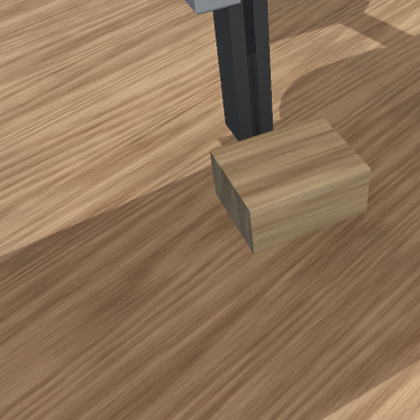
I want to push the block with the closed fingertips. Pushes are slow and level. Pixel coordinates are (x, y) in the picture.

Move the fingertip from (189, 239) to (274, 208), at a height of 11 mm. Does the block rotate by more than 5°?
Yes.
